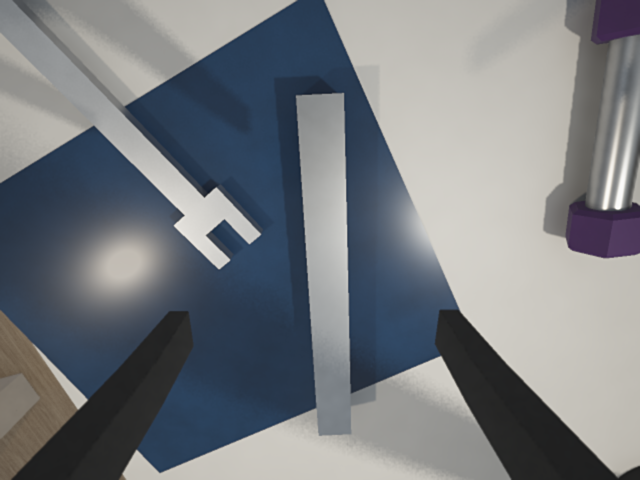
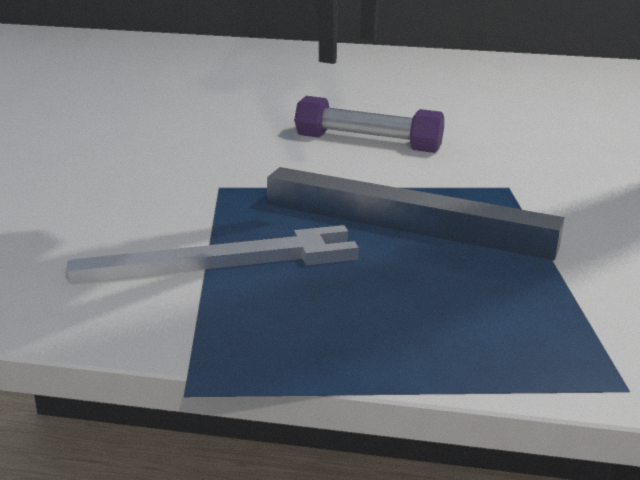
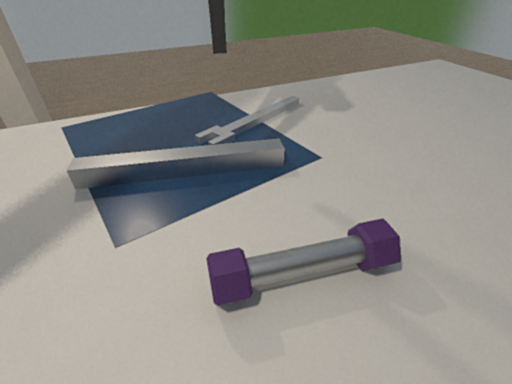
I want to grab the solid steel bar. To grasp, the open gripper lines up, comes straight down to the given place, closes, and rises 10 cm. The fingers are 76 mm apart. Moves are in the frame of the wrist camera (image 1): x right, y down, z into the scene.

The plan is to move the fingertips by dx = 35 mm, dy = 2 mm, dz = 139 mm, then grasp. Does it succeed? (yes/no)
no
